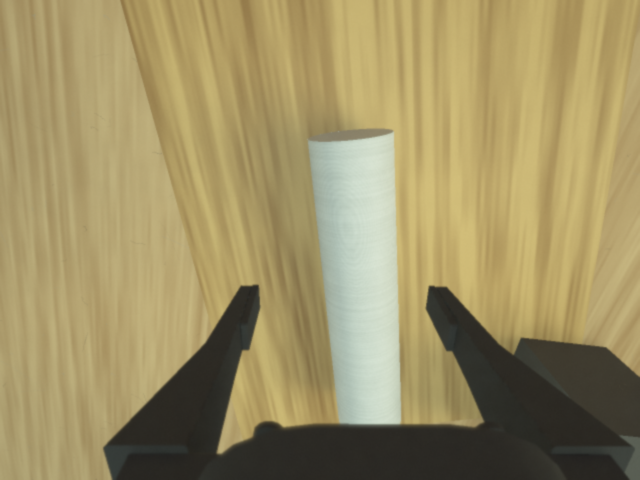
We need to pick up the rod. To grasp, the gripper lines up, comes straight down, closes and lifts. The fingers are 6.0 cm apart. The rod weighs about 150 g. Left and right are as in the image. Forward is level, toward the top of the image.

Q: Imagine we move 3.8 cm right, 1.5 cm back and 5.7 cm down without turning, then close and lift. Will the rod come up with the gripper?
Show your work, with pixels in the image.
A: Open fingertips: [351, 264] and [467, 265]
Their height above the table: 1.0 cm
Way in: a finger hits the rod at [356, 281].
Answer: No.

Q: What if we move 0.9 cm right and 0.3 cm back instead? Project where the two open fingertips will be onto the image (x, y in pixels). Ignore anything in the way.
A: [285, 303] and [450, 304]

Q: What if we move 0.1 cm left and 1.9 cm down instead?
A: [264, 271] and [411, 272]

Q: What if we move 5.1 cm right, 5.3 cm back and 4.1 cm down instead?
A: [376, 344] and [492, 344]

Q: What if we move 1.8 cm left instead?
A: [210, 296] and [377, 297]
